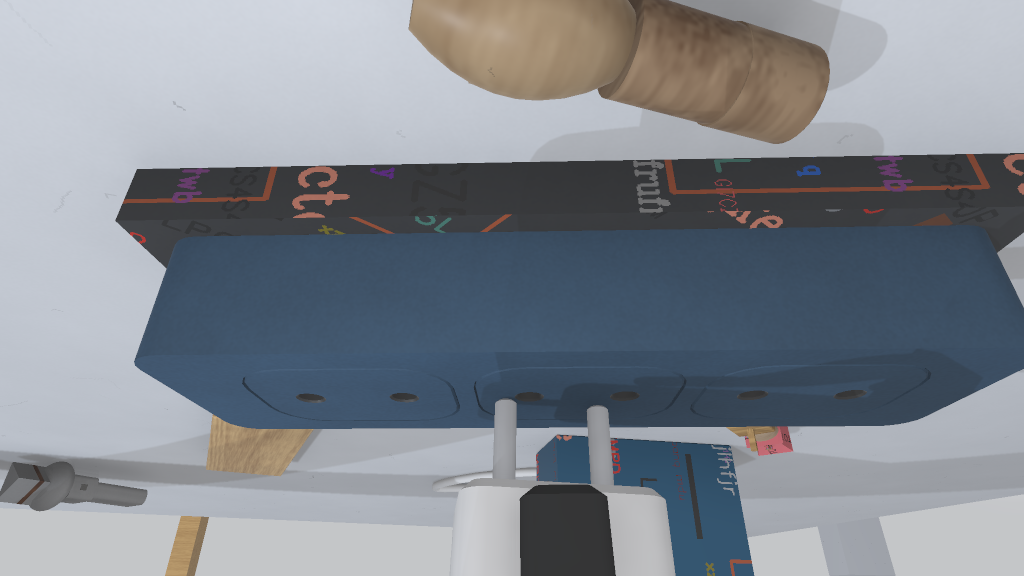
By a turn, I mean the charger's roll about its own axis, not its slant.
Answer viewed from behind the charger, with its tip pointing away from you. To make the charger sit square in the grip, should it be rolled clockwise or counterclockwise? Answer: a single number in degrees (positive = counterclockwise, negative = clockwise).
10

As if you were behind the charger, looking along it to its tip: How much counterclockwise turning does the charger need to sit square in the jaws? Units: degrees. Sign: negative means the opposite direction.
10

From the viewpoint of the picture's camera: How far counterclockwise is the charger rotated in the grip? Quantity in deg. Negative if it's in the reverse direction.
-10

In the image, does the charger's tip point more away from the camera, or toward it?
Away

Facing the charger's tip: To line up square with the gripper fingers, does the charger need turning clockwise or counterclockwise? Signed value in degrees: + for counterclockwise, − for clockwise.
-10
